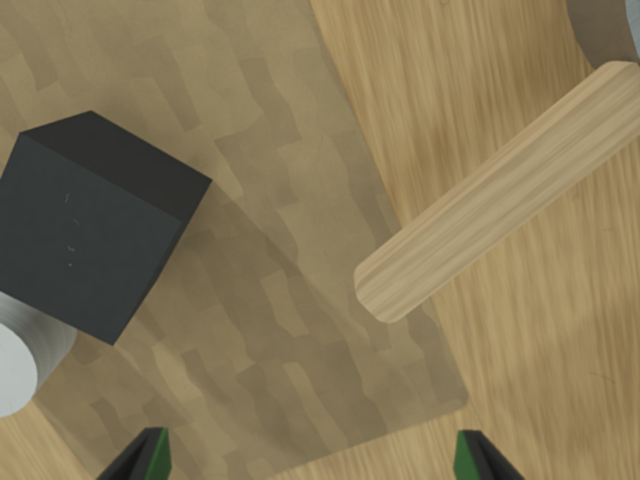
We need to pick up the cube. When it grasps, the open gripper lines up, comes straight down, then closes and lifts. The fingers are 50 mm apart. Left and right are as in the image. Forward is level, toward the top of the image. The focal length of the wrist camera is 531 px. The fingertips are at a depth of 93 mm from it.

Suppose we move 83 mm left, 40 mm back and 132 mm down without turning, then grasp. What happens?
It slips out as the fingers close.
